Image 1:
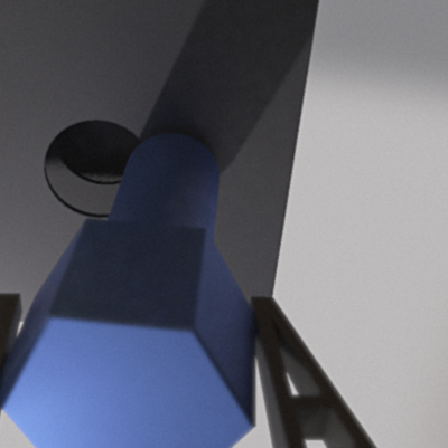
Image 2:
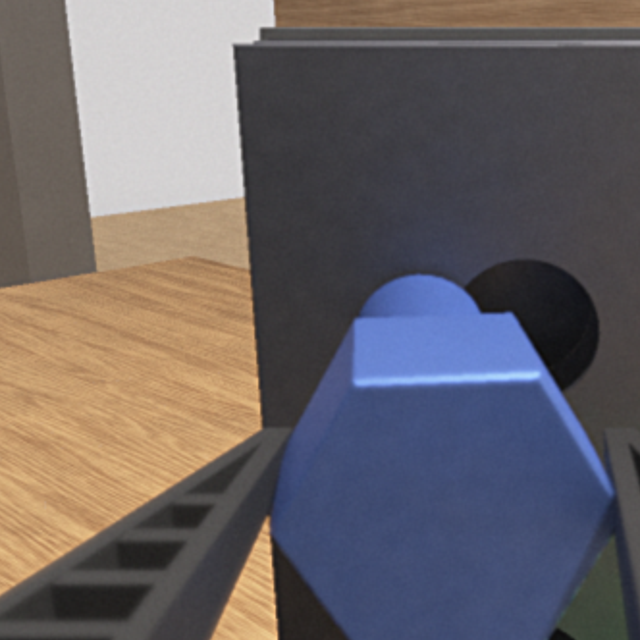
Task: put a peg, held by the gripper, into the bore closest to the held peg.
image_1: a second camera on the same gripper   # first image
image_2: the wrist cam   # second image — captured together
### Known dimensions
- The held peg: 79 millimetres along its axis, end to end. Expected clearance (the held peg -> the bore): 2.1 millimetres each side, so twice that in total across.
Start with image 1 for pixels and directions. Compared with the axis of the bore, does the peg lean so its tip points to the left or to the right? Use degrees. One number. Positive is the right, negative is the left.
5.6
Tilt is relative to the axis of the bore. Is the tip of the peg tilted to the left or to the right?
The tip is tilted to the right.
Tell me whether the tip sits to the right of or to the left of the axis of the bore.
right
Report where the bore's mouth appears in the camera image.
(98, 171)
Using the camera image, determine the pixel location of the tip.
(172, 177)
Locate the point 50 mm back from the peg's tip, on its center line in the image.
(145, 299)
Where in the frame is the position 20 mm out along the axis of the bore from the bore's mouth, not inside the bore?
(90, 211)
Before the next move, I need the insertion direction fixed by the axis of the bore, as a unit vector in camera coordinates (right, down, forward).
[0.04, -0.57, 0.82]
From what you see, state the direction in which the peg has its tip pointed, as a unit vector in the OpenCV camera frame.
[0.14, -0.56, 0.82]
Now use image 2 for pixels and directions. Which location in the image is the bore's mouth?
(524, 333)
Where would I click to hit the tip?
(420, 339)
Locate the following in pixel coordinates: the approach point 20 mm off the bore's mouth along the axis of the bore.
(527, 366)
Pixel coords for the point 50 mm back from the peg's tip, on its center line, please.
(436, 437)
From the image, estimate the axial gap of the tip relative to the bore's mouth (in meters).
0.002 m
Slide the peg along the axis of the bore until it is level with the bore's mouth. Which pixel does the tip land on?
(421, 335)
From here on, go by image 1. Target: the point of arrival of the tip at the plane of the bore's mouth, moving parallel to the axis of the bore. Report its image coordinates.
(172, 172)
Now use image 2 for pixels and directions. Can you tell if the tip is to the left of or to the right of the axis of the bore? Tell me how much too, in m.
left, 0.018 m
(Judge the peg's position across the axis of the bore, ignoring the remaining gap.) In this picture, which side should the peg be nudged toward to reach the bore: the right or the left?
It should be nudged toward the right.
